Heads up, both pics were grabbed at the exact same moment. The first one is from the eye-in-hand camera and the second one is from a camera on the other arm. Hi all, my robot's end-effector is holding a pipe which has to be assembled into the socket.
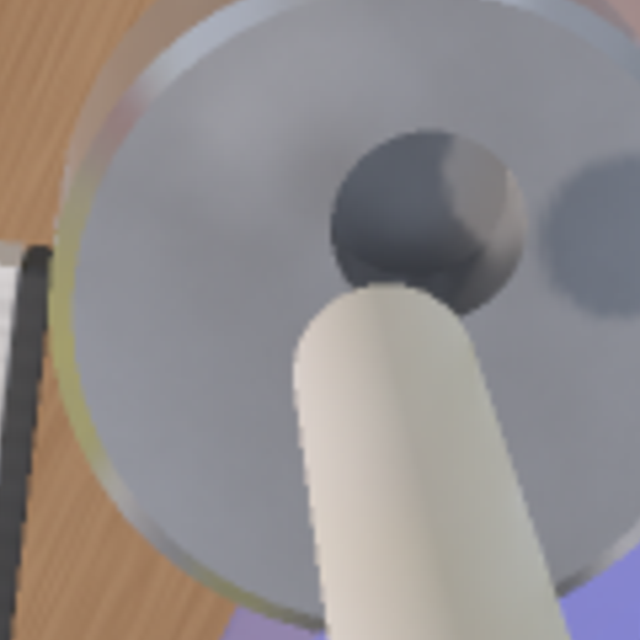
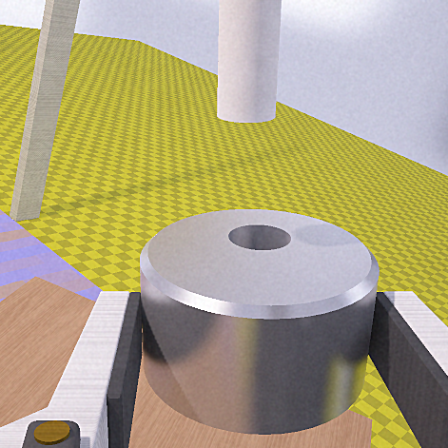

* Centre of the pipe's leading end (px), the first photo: (384, 373)
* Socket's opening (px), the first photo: (428, 227)
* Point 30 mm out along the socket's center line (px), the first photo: (464, 335)
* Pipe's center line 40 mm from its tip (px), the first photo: (432, 577)
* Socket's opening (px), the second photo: (259, 236)
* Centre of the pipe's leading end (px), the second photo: (246, 115)
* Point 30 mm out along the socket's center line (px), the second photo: (266, 100)
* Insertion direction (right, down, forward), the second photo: [0.00, 0.92, 0.40]
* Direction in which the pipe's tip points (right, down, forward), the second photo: [0.00, 0.92, 0.40]
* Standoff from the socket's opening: 27.7 mm
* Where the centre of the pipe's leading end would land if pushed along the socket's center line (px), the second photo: (241, 243)
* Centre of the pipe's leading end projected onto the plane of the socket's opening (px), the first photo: (360, 270)

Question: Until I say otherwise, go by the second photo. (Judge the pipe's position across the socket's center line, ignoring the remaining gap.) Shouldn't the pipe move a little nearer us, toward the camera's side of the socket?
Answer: No

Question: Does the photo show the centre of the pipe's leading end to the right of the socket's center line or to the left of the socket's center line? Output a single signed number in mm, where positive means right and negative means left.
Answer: -3.9

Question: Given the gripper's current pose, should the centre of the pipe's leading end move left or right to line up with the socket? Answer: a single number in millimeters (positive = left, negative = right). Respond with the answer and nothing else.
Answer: -3.9

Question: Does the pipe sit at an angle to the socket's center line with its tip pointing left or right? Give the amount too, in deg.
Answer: 0 degrees

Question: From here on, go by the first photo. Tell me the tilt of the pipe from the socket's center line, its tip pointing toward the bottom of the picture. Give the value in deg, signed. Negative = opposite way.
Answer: 0

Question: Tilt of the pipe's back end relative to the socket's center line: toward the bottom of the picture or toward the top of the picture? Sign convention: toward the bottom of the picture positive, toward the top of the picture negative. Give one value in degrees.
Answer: 0
